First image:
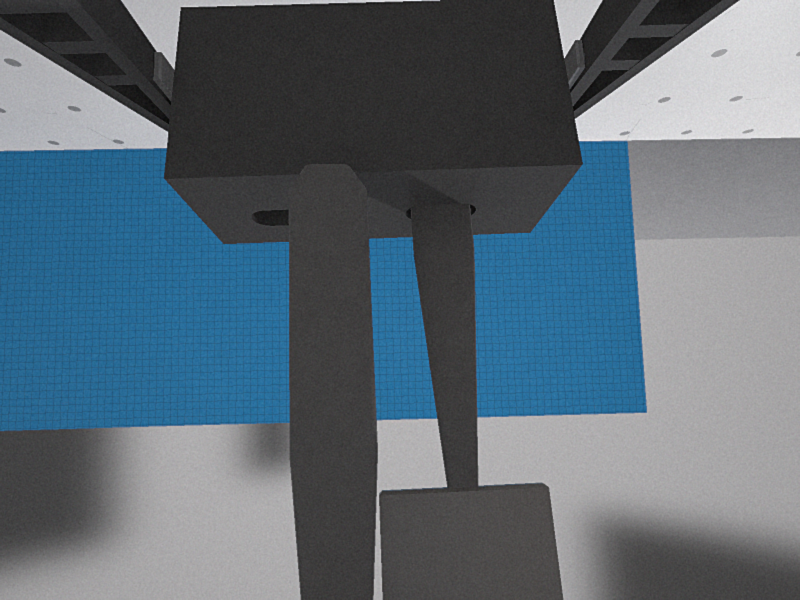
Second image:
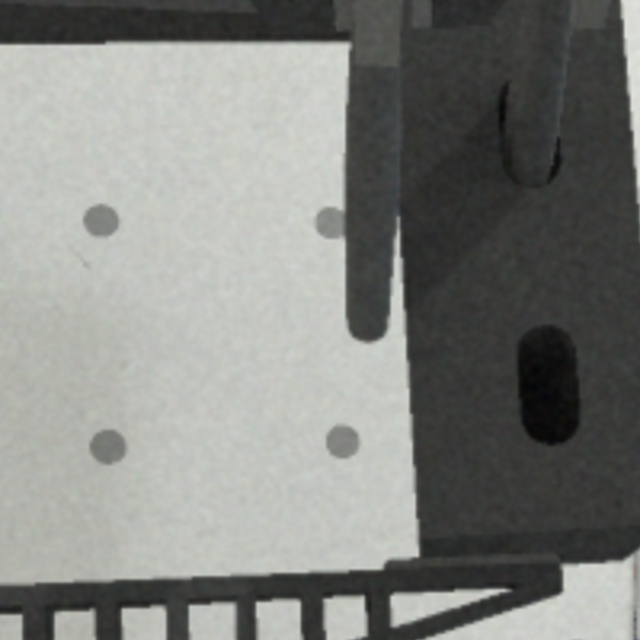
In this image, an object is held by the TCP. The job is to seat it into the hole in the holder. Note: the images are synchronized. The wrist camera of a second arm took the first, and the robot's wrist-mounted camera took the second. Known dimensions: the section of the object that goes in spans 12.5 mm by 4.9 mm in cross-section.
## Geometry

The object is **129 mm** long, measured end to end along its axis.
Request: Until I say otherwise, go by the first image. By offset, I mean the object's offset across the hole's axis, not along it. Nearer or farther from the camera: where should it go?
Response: farther
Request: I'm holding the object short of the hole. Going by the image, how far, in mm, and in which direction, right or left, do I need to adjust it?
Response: 7 mm, left
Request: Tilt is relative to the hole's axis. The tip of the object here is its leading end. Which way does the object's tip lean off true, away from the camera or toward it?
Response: Toward
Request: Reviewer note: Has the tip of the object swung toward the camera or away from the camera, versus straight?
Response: The tip has swung 3° toward the camera.
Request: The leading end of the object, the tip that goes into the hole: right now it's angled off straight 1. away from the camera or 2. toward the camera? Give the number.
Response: 2
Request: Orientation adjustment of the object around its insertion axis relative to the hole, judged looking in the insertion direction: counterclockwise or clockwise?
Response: counterclockwise
